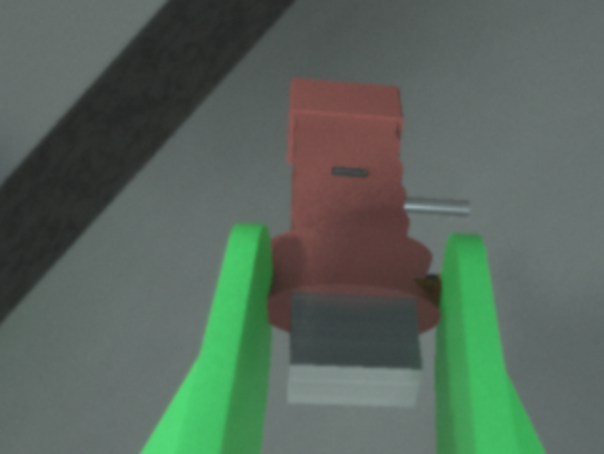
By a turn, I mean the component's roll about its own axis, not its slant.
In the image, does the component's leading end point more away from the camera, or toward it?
away

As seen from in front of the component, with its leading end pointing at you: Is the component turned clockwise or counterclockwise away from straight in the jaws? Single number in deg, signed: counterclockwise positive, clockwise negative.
4
